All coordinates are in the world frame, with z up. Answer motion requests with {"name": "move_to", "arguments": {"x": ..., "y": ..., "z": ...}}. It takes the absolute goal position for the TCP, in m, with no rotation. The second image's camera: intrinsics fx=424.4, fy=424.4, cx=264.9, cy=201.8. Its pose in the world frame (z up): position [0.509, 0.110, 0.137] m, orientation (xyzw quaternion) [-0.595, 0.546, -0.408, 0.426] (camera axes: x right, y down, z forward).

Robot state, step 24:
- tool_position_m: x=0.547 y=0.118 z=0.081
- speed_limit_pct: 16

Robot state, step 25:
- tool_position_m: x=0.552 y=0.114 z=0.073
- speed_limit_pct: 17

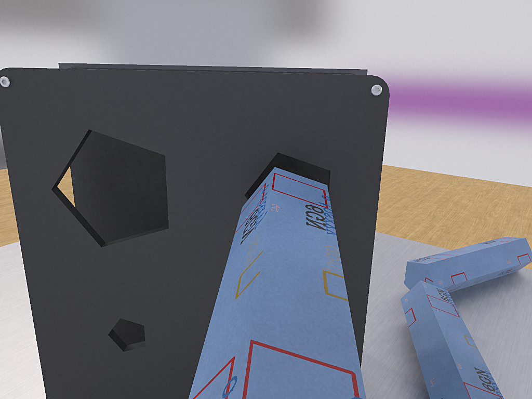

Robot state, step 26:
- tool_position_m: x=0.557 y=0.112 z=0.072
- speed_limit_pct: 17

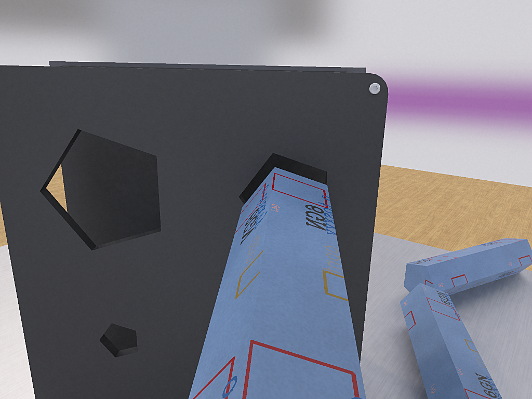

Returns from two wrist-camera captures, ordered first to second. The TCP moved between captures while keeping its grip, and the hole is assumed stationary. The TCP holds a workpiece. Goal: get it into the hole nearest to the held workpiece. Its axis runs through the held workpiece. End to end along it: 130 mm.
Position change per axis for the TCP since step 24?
x=0.010 y=-0.006 z=-0.009
